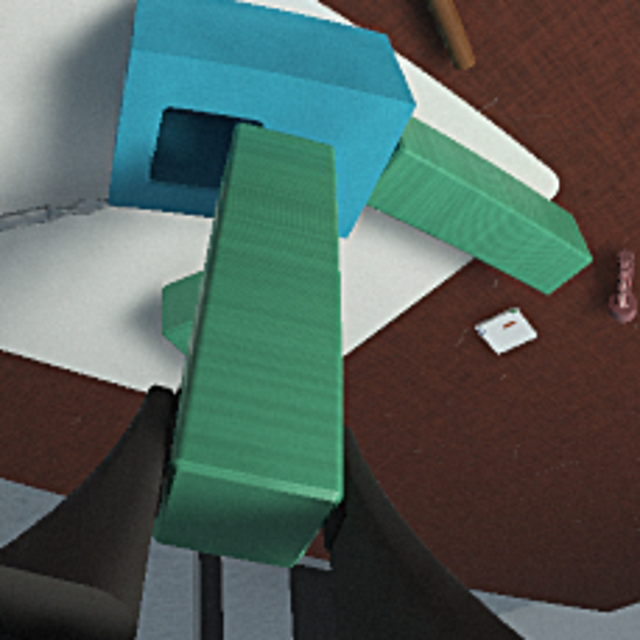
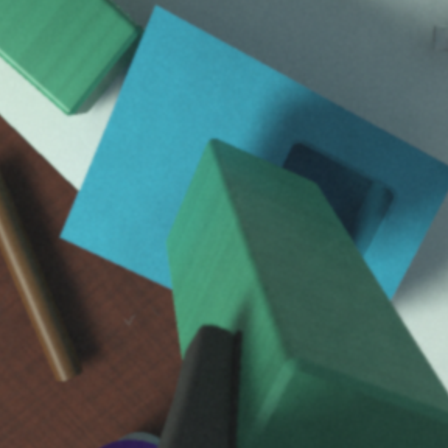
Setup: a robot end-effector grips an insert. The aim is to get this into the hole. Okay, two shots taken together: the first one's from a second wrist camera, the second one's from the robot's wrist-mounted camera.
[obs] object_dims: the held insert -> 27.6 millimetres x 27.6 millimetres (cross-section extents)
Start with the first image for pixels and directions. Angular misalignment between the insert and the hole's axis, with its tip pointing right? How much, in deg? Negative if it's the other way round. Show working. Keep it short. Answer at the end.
Tip at (274, 173)
50 mm back along its center line: (264, 289)
If it were straight, that would be at (292, 315)
The difference has a component of 28.0 px left
At about 4.39 px/mm, that's 28.0 / 4.39 = 6.4 mm
Its tail end leans asin(6.4 / 50) = 7° that way, so its tip points right
Final answer: 7

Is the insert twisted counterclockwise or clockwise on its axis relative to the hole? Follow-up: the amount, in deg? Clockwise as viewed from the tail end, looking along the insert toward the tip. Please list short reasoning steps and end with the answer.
Across its tip, its midline runs from (230, 162) to (318, 184)
Matched to the hole, that would run from (230, 161) to (317, 185)
So it's rolled about 2° counterclockwise
Final answer: 2 degrees counterclockwise

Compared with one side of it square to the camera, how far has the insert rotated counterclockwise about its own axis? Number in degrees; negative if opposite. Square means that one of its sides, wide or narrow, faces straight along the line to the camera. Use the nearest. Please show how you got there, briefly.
Across its tip, its midline runs from (230, 162) to (318, 184)
Square to the camera, that would run from (229, 169) to (319, 177)
So it's rolled about 10° clockwise
Final answer: -10

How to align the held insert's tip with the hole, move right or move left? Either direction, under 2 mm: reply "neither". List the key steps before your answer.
Tip at (274, 173), hole at (203, 153)
Gap along the axis ≈ 11.6 mm
Pushed straight in, it lands at (270, 147)
Its miss has a component of 68.1 px right
Scale that way ≈ 3.45 px/mm
Offset = 68.1 / 3.45 = 19.7 mm
Final answer: Left

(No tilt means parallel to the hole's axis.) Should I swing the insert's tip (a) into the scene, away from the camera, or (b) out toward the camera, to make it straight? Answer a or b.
b

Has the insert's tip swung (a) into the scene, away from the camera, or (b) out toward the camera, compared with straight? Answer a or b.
a
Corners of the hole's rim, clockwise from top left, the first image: (163, 108), (262, 123), (238, 194), (148, 182)
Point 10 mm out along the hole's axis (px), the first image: (203, 175)
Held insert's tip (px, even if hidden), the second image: (241, 214)
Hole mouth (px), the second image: (320, 220)
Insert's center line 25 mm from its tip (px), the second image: (255, 252)
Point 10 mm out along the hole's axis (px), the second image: (324, 225)
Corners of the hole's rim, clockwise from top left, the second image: (295, 139), (397, 194), (344, 295), (244, 246)
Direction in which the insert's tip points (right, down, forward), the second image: [-0.20, -0.52, 0.83]
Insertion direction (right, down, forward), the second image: [-0.10, -0.35, 0.93]
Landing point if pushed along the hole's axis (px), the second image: (240, 208)
